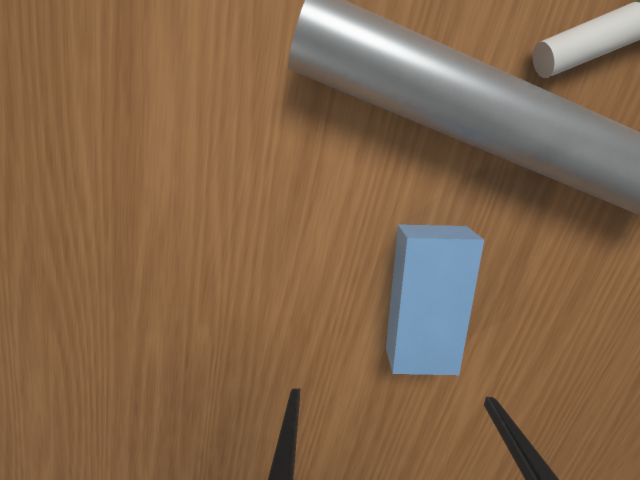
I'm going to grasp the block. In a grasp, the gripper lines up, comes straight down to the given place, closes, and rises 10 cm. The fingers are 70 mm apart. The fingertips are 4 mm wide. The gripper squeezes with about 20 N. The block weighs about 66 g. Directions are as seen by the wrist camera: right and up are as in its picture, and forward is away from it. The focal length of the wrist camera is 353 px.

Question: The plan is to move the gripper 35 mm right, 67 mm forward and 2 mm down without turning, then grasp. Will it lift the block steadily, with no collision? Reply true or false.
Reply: true
